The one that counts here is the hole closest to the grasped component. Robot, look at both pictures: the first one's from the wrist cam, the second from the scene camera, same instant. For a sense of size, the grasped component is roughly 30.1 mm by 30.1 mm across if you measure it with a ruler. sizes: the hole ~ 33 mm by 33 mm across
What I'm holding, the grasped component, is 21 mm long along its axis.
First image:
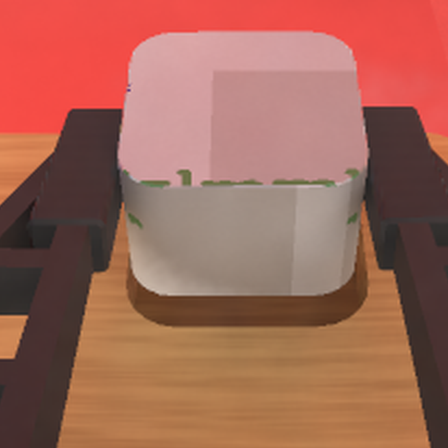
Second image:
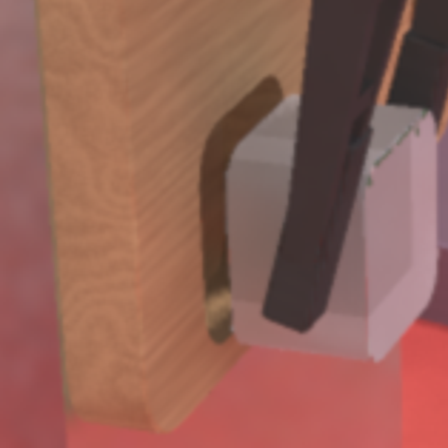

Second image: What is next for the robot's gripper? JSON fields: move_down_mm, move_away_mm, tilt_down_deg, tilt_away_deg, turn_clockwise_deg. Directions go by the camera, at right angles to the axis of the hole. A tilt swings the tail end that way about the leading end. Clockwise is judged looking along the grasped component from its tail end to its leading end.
{"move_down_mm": -0.9, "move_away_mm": -1.0, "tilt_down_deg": 0, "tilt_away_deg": 0, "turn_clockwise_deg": 0}

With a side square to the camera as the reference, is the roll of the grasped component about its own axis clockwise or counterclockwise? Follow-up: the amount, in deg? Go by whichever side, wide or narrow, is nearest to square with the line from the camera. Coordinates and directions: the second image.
counterclockwise, 24°
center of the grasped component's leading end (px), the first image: (243, 212)
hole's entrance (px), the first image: (247, 233)
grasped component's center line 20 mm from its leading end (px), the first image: (242, 104)
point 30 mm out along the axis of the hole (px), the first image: (246, 67)
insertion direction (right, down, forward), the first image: [0.02, 0.75, 0.66]
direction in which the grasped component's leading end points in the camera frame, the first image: [0.02, 0.75, 0.66]
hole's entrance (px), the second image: (245, 209)
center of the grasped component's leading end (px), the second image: (267, 218)
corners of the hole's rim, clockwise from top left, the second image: (196, 140), (283, 60), (290, 272), (207, 361)
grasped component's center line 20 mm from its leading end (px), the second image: (399, 235)
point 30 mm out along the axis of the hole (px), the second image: (444, 234)
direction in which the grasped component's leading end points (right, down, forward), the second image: [-0.95, -0.16, 0.27]
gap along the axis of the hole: 3.1 mm
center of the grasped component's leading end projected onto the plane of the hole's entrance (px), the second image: (247, 216)
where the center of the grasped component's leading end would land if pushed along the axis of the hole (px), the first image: (243, 227)
